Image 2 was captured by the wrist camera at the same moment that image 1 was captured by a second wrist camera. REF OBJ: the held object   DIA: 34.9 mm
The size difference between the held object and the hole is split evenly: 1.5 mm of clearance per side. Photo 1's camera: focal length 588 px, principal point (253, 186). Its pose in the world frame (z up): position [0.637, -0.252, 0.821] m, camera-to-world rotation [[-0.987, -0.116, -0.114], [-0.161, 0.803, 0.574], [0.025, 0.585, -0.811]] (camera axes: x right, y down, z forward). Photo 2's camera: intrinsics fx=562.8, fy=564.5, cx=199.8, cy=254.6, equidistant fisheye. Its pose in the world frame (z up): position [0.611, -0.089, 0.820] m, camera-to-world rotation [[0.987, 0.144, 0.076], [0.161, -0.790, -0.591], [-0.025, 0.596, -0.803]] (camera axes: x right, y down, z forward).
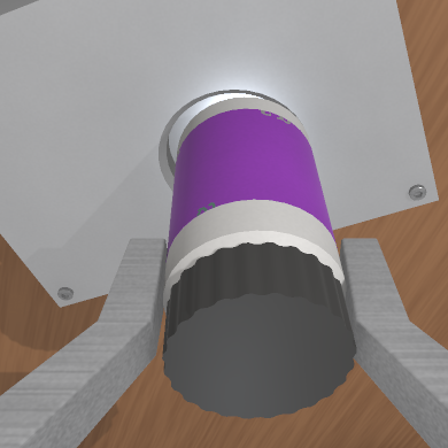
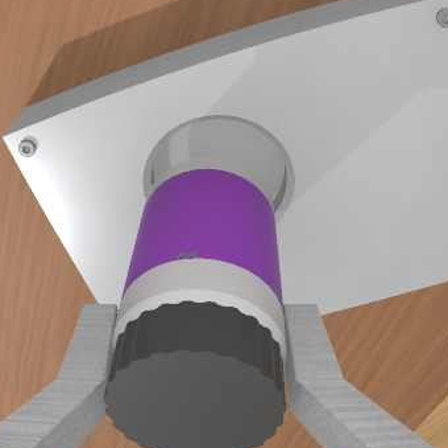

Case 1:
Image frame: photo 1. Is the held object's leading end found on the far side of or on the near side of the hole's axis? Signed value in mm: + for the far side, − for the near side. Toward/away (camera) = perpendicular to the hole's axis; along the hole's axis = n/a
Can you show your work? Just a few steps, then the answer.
Photo 1: leading end at (244, 153), hole at (234, 158)
Photo 2: leading end at (209, 211), hole at (218, 185)
Let g be the gap along the axis, d the offset away from photo 1's camera, and s the offset to the right in photo 1
s ≈ 2.5 mm
In photo 1 it looks -1.5 mm out along the axis: 0.55 g + 0.84 d - 0.01 s = -1.5
In photo 2 it looks 6.9 mm out along the axis: 0.49 g - 0.87 d - 0.03 s = 6.9
Solving: g = 5.1 mm, d = -5.1 mm
=> -5.1
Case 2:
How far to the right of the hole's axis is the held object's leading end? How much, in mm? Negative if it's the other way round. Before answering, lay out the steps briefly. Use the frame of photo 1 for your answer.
Leading end at (244, 153), hole at (234, 158)
Gap along the axis ≈ 5.2 mm
Pushed straight in, it lands at (243, 142)
Its miss has a component of 9.1 px right
Scale that way ≈ 3.66 px/mm
Offset = 9.1 / 3.66 = 2.5 mm
=> +2.5
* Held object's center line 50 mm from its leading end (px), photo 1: (254, 290)
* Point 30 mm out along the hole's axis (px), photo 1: (234, 228)
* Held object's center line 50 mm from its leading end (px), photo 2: (199, 345)
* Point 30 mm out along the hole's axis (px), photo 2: (219, 250)
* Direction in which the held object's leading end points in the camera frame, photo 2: [0.05, -0.60, 0.80]
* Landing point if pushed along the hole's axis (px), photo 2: (209, 201)
